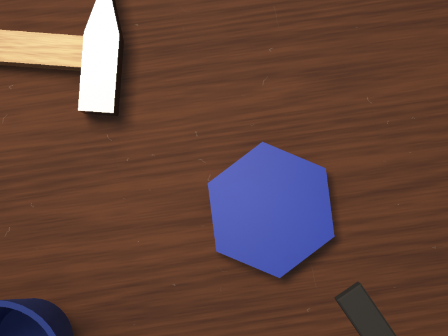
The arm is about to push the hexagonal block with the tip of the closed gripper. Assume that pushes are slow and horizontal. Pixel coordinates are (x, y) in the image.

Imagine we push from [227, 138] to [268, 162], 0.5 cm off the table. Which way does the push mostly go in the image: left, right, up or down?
right

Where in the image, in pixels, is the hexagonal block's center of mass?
[270, 209]

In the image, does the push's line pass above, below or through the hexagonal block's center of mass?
Above it

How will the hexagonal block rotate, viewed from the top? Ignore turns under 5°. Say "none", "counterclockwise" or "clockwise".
clockwise
